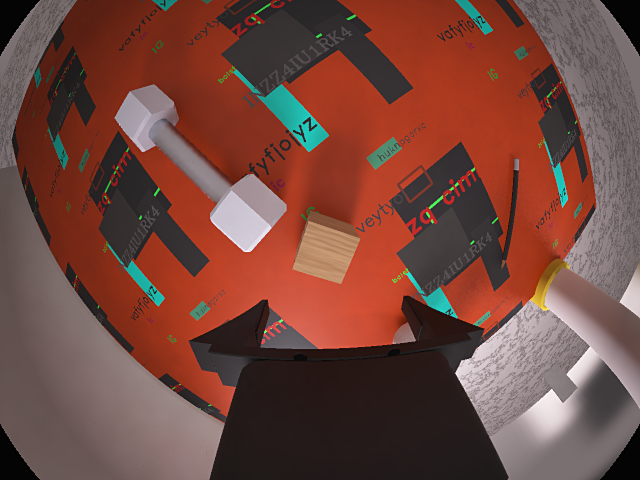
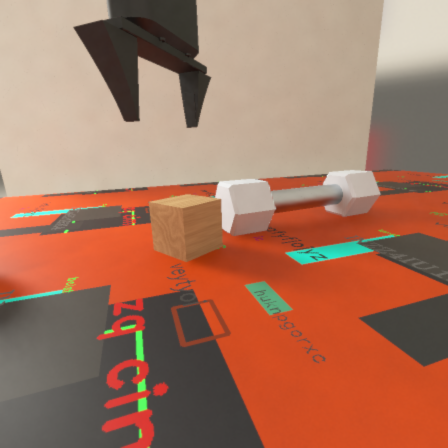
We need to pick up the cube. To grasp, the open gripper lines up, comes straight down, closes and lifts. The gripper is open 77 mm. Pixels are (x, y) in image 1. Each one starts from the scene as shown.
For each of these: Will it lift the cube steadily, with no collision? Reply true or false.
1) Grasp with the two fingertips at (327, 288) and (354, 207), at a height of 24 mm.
true
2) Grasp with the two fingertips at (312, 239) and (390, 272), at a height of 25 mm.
false
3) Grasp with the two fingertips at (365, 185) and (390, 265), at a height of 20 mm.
false
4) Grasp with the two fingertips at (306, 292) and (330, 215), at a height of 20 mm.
true
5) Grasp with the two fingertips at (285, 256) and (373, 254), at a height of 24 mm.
true
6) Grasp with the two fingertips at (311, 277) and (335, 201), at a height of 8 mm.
true
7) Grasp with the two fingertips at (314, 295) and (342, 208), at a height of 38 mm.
true
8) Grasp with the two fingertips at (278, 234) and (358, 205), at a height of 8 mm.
false
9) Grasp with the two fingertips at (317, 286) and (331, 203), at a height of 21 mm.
true
